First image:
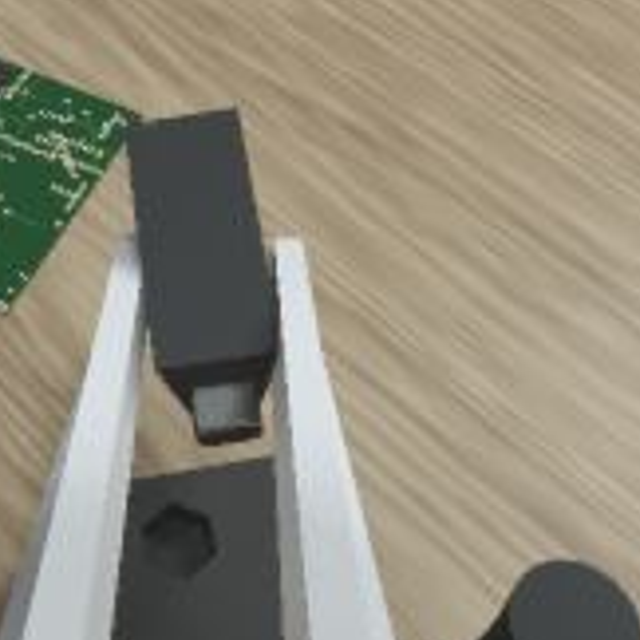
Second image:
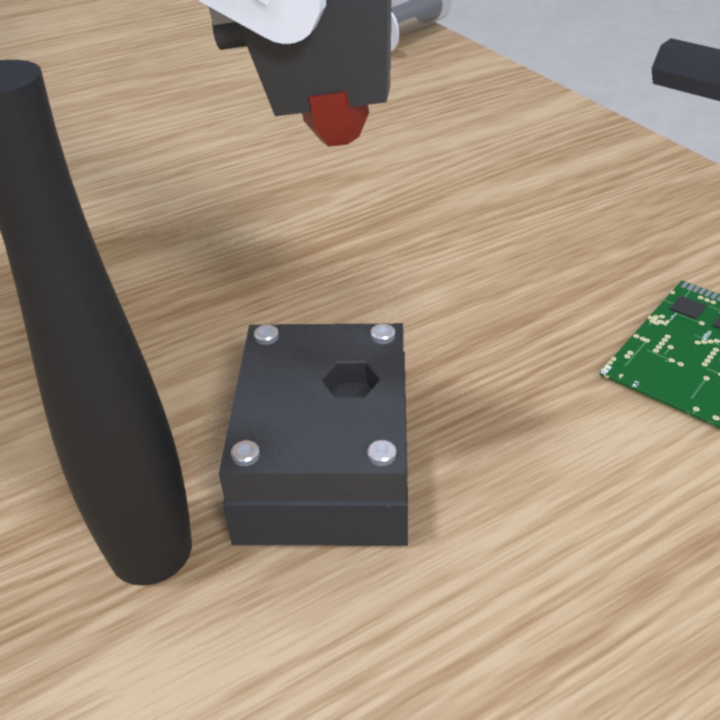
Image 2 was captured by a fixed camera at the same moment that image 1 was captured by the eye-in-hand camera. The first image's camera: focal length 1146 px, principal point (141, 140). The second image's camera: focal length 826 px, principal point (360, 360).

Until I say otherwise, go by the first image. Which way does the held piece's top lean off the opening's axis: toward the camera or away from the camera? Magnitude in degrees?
9 degrees toward
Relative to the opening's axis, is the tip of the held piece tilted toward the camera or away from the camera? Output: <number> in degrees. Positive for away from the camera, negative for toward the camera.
9
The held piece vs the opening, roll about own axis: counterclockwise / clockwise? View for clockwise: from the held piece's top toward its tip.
clockwise
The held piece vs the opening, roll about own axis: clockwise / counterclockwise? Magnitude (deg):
4 degrees clockwise
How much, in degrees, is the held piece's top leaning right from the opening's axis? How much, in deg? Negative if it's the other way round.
-4
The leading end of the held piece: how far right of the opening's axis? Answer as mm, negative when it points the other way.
5.8
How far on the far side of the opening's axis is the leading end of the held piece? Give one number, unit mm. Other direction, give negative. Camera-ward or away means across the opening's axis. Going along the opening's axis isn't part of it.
2.2
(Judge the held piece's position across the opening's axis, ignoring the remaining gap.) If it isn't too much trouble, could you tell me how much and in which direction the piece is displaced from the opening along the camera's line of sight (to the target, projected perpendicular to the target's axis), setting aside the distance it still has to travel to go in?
2.2 mm away from the camera
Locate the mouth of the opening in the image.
(178, 540)
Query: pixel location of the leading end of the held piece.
(217, 358)
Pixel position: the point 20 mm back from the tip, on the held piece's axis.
(209, 306)
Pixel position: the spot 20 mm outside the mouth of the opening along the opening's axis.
(178, 500)
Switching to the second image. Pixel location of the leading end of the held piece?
(340, 139)
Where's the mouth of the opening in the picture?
(350, 378)
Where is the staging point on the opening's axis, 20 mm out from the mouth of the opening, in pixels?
(347, 316)
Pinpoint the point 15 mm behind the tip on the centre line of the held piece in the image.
(326, 61)
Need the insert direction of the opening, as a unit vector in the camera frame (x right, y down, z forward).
[0.03, 0.75, 0.66]
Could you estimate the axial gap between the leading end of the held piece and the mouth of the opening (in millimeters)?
68.5
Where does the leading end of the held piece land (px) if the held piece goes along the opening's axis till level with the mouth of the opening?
(353, 395)
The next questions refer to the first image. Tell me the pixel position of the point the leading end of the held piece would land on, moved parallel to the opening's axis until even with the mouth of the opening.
(208, 530)
